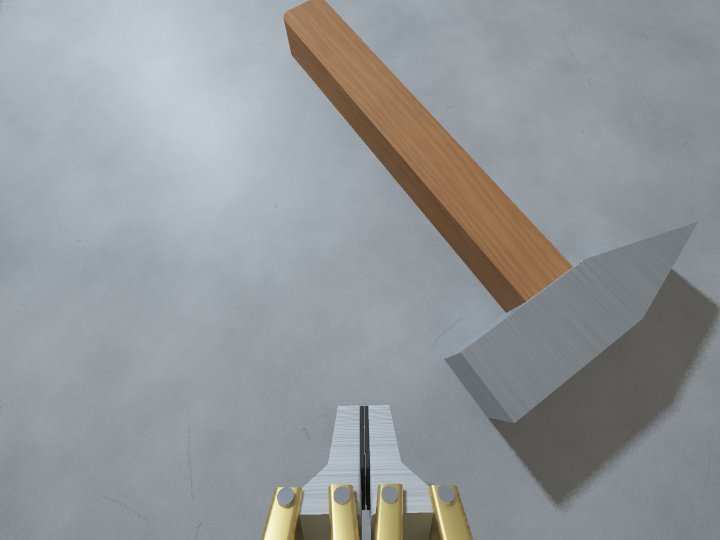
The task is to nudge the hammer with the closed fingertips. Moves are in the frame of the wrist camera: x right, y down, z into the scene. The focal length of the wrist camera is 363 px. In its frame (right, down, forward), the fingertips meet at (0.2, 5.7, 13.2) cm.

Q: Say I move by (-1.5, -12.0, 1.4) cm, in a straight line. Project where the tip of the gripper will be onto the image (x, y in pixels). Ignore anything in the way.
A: (326, 114)

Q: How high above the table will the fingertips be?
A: 4.4 cm

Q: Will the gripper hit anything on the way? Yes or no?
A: No

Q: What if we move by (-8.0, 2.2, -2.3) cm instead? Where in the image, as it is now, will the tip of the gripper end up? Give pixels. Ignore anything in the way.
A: (97, 534)

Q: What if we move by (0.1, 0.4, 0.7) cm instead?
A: (366, 430)
